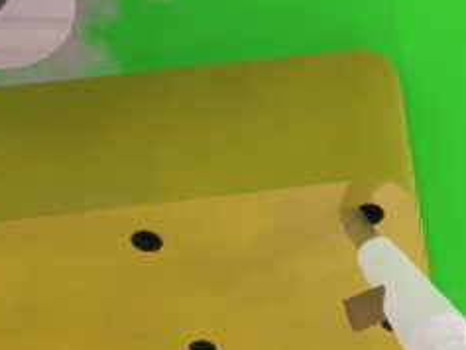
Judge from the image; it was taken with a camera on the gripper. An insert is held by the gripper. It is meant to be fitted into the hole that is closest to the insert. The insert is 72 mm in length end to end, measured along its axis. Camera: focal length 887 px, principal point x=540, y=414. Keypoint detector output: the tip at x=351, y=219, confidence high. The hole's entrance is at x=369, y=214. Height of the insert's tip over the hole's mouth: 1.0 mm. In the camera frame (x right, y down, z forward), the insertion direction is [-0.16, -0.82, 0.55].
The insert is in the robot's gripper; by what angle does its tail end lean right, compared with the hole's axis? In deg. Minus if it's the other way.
20
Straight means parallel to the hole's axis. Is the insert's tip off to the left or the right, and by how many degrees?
The left, 20°
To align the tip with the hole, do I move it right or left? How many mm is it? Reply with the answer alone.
right, 3.5 mm
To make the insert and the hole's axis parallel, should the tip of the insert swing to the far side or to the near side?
near side
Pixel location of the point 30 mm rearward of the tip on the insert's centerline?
x=419, y=313
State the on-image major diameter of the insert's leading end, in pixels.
26 px
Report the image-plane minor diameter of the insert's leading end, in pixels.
21 px
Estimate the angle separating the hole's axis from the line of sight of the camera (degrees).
43°
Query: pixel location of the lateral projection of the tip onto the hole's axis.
x=370, y=218
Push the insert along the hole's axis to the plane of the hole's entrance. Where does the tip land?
x=351, y=216
